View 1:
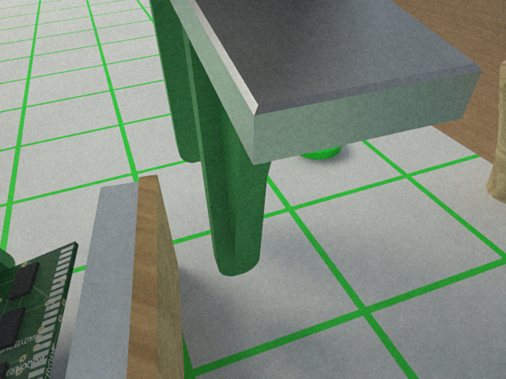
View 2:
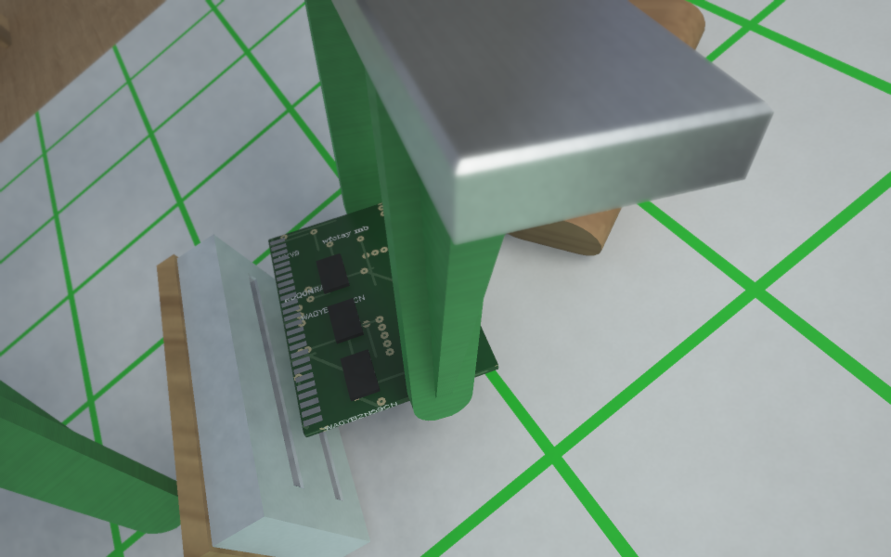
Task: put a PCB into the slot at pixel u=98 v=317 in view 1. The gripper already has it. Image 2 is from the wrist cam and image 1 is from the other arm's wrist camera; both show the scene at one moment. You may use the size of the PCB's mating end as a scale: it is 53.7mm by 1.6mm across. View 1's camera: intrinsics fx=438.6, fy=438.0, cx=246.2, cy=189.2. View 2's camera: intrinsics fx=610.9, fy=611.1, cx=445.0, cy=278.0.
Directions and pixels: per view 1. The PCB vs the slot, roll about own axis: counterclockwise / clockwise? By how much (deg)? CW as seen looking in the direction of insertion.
clockwise, 2.6°
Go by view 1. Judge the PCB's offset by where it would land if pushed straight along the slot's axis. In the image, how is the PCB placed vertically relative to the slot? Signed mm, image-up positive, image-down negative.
-1.4 mm
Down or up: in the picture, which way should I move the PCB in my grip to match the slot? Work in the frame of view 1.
up
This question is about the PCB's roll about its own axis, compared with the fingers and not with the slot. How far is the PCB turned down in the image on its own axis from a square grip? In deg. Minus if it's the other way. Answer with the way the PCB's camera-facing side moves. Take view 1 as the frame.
-2.3
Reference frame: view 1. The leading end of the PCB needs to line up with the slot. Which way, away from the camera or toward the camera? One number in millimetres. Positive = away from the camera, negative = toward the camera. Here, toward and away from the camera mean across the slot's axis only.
6.1
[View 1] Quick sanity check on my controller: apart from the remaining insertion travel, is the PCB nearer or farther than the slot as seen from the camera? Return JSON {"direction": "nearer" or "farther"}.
{"direction": "nearer"}
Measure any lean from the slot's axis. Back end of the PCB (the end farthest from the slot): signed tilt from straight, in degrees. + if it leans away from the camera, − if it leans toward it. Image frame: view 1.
15.6°
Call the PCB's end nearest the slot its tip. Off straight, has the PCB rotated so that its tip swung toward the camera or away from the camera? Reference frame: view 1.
Toward the camera
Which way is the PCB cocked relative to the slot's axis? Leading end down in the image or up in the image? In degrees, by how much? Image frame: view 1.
up, 10.1°
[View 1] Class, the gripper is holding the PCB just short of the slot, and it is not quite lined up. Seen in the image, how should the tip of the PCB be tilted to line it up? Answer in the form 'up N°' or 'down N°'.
down 10.1°
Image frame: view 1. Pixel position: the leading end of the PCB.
x=57, y=331
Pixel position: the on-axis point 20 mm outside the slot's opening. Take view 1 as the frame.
x=8, y=333
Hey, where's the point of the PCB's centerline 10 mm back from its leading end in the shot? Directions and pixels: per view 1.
x=17, y=346
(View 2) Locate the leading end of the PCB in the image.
x=284, y=326
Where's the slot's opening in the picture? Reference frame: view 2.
x=272, y=368
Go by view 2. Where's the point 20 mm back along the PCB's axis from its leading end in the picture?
x=373, y=296
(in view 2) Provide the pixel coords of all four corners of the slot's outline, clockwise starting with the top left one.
x=249, y=274, x=255, y=279, x=302, y=486, x=294, y=483
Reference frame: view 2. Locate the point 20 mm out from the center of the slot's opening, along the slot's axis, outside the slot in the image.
x=349, y=320
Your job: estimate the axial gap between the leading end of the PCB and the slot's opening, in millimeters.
7.1 mm
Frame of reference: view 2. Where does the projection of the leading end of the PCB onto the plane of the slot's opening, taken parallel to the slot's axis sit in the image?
x=257, y=343
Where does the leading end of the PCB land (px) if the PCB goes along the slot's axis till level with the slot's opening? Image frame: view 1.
x=91, y=325
